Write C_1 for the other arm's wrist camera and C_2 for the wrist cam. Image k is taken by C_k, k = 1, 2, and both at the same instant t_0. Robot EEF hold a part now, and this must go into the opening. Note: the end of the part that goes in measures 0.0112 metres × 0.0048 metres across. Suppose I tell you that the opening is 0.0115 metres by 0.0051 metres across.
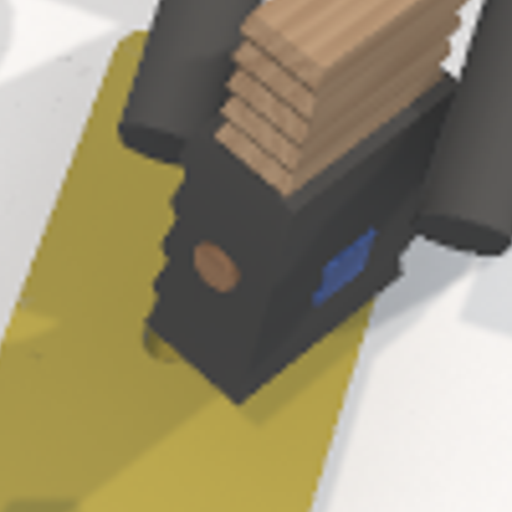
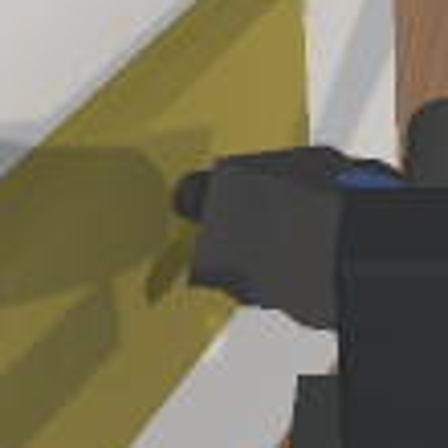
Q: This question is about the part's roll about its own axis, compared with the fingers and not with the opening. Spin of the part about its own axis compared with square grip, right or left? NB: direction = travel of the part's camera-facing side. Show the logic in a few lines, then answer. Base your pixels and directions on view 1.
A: Across its tip, its midline runs from [246, 324] to [279, 353]
Square in the fingers, that would run from [240, 332] to [284, 345]
So it's rolled about 29° left
=> Left
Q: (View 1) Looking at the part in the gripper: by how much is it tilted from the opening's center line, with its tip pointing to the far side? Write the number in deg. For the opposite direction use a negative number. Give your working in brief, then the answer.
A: Tip at [262, 339]
50 mm back along its center line: [357, 13]
If it were straight, that would be at [348, 49]
The difference has a component of 37.8 px to the far side
At about 9.66 px/mm, that's 37.8 / 9.66 = 3.9 mm
Its rear end leans asin(3.9 / 50) = 4° that way, so its tip points to the near side
=> -4
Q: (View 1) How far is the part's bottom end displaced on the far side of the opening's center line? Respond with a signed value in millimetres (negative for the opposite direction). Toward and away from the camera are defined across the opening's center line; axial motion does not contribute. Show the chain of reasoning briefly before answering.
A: View 1: tip at [262, 339], opening at [177, 313]
View 2: tip at [202, 190], opening at [174, 262]
Let g be the gap along the axis, d the offset away from view 1's camera, and s the offset to the right in view 1
s ≈ 9.1 mm
In view 1 it looks -0.7 mm out along the axis: 0.5 g + 0.86 d - 0.03 s = -0.7
In view 2 it looks 0.5 mm out along the axis: 0.9 g - 0.3 d - 0.33 s = 0.5
Solving: g = 3.1 mm, d = -2.3 mm
=> -2.3
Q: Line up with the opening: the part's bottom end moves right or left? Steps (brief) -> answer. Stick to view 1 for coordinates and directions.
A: Tip at [262, 339], opening at [177, 313]
Gap along the axis ≈ 3.1 mm
Pushed straight in, it lands at [258, 353]
Its miss has a component of 88.8 px right
Scale that way ≈ 9.81 px/mm
Offset = 88.8 / 9.81 = 9.1 mm
=> Left
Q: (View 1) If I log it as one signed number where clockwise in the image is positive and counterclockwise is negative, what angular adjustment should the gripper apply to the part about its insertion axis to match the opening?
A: -29°
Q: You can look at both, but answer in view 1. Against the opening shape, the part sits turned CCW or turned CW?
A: CW
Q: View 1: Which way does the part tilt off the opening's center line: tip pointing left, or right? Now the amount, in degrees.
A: 0 degrees
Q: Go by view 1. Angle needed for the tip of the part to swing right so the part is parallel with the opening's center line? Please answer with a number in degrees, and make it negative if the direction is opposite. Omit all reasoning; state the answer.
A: 0
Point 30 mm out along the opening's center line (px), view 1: [213, 154]
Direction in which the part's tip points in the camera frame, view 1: [-0.01, 0.53, 0.85]
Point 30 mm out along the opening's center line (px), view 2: [431, 333]
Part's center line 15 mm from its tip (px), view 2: [324, 231]
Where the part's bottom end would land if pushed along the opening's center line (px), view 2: [176, 184]
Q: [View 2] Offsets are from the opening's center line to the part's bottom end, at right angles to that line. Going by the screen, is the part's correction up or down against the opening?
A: The correction is down on the screen.
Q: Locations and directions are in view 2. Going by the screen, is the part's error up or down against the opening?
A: The error is up on the screen.
